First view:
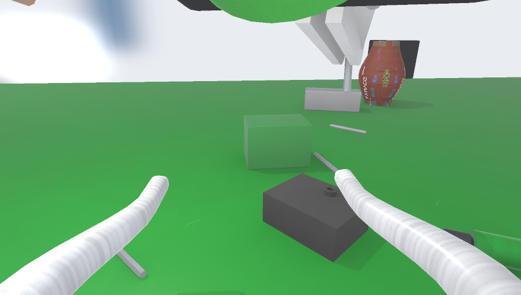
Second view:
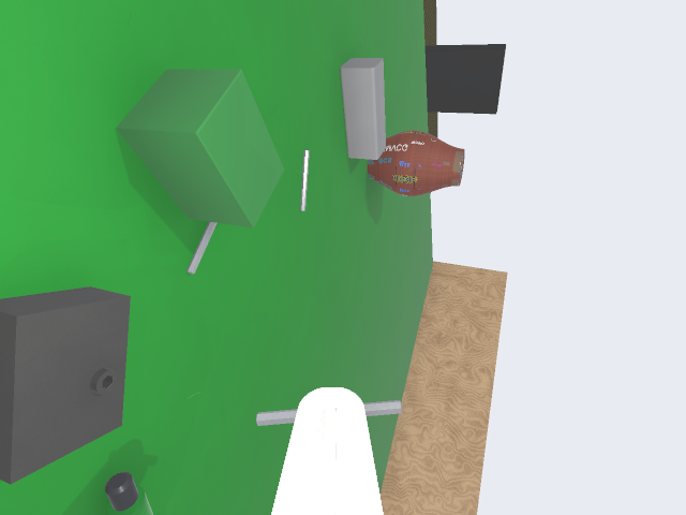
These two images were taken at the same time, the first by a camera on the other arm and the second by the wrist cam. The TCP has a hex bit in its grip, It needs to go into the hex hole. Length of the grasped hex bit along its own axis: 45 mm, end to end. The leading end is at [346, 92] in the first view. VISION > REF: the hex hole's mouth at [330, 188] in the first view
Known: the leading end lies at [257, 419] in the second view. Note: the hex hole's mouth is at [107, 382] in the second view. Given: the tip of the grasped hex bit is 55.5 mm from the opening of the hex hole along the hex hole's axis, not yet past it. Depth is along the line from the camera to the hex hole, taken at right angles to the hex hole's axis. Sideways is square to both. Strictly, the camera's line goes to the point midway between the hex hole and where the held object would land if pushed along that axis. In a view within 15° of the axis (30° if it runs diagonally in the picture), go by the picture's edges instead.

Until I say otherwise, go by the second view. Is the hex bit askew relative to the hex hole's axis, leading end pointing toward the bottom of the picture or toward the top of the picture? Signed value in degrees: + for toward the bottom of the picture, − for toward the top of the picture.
21
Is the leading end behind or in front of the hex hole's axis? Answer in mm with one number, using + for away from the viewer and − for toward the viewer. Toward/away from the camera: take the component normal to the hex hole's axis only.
5
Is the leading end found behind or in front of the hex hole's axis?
behind
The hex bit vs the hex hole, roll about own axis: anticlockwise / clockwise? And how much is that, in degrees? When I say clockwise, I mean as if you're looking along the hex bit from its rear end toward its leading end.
Unclear from this view: somewhere between 2° anticlockwise and 31° anticlockwise. A closer look or another angle would help.
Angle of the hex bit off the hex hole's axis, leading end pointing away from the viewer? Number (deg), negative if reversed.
-9
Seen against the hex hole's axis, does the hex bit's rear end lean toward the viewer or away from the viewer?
away
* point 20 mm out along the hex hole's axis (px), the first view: [334, 157]
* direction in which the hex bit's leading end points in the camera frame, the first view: [-0.07, 1.00, -0.03]
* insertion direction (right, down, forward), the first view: [-0.01, 0.94, 0.35]
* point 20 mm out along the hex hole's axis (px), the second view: [153, 397]
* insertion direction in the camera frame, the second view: [-0.93, -0.15, 0.33]
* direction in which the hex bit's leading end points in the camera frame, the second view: [-0.99, 0.10, 0.03]
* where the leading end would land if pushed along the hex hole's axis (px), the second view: [123, 375]
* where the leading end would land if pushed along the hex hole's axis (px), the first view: [336, 185]
